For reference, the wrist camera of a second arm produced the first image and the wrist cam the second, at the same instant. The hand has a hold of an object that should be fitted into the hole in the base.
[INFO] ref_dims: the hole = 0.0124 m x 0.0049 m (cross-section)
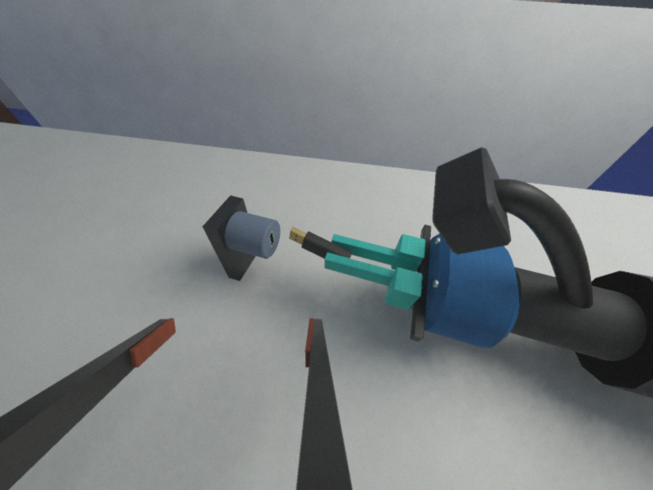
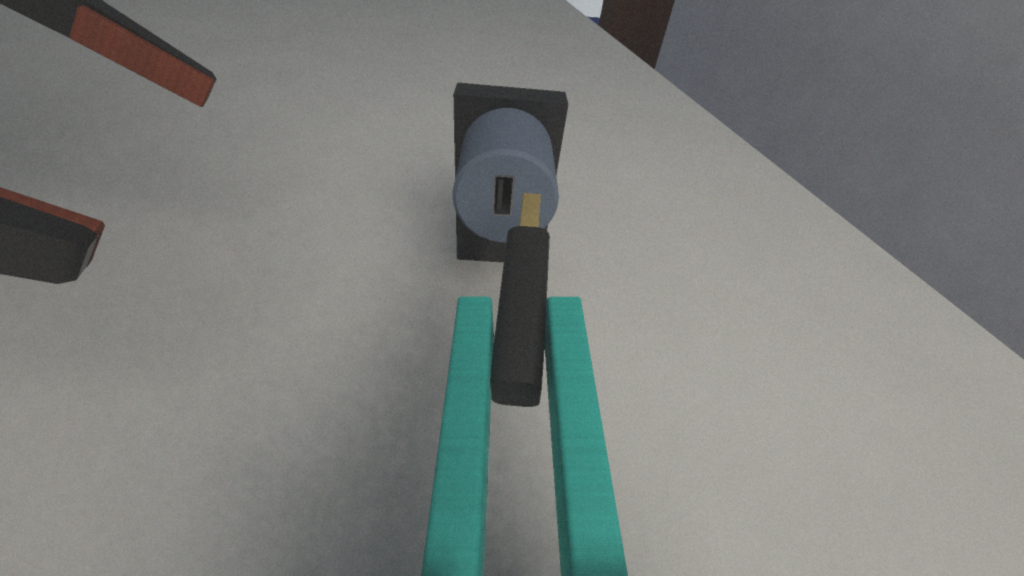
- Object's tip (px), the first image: (290, 232)
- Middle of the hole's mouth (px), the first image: (271, 239)
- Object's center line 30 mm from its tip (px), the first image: (325, 249)
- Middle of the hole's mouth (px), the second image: (503, 196)
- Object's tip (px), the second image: (531, 209)
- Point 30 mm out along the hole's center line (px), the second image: (500, 262)
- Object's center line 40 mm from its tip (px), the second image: (519, 349)
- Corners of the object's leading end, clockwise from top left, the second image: (522, 192), (540, 193), (538, 225), (522, 224)
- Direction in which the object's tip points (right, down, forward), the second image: [0.09, -0.83, 0.54]
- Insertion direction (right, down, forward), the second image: [0.01, -0.69, 0.72]
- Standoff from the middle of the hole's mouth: 13.3 mm
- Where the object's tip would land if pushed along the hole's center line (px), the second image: (529, 184)
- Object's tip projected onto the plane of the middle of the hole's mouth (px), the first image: (275, 228)
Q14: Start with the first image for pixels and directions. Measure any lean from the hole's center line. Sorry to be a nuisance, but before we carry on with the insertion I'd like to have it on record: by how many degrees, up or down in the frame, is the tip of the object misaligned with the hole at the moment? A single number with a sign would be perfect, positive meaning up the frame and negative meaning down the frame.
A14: +11.1°
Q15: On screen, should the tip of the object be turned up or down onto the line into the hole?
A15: down
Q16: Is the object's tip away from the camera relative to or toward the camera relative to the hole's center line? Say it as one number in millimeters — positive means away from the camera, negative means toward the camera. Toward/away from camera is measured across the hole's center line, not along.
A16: 1.0
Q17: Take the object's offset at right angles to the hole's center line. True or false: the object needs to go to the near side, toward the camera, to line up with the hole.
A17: True
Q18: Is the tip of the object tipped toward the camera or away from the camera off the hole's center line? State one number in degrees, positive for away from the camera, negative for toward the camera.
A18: -8.5
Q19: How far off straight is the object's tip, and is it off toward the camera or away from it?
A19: 8.5°, toward the camera
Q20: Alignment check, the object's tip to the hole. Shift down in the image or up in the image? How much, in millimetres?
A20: Down, 8.6 mm
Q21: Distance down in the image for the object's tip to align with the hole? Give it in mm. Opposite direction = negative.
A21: 8.6
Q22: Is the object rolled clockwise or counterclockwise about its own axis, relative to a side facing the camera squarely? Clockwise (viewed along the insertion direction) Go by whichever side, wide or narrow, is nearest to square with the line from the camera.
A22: Clockwise
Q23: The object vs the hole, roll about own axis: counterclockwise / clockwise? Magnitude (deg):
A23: Counterclockwise, 4.5°
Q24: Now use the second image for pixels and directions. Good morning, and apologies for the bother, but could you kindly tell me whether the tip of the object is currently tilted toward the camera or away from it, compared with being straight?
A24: Toward
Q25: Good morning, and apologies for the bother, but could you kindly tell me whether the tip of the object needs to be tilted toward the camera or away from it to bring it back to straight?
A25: Away
